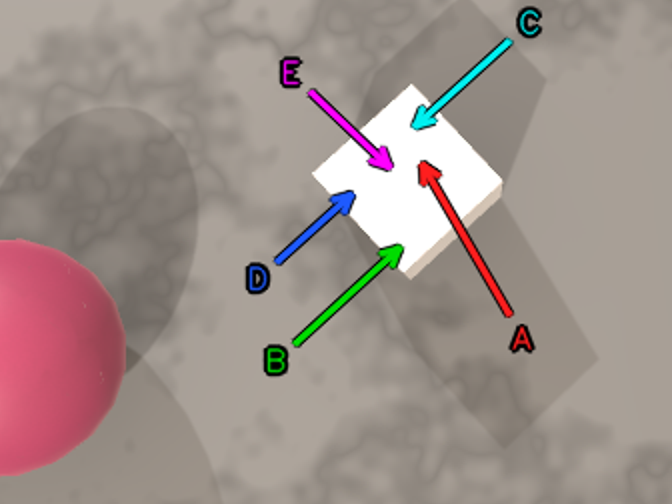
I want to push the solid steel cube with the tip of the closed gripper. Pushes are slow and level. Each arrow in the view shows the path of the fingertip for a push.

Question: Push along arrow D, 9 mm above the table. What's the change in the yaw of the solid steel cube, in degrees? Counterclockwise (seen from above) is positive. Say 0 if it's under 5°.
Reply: -15
